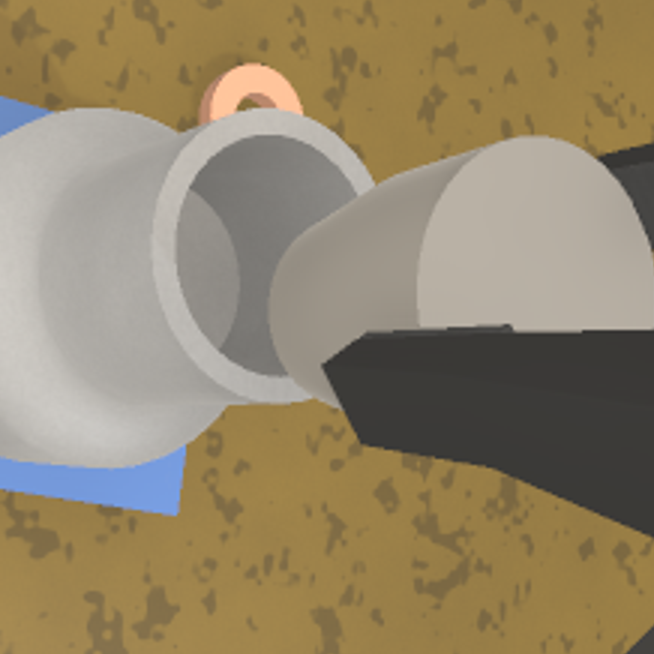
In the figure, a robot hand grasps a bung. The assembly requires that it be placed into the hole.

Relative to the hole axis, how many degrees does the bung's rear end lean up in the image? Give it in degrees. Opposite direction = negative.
-1
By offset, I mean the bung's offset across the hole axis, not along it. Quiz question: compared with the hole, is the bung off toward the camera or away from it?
Away from it
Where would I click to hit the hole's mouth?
(278, 255)
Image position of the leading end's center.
(346, 312)
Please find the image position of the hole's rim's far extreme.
(372, 242)
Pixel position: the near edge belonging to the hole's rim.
(176, 269)
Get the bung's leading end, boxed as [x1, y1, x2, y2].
[268, 219, 419, 405]
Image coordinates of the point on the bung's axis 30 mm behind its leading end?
(543, 297)
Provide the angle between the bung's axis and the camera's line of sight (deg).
39°
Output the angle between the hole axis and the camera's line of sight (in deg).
38°
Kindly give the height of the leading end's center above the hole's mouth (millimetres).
7.0 mm
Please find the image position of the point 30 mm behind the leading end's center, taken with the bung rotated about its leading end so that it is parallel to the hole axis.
(547, 290)
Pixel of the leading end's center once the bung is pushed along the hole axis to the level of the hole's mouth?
(309, 316)
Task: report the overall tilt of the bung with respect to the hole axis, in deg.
2°
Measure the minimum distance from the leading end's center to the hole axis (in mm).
9.0 mm
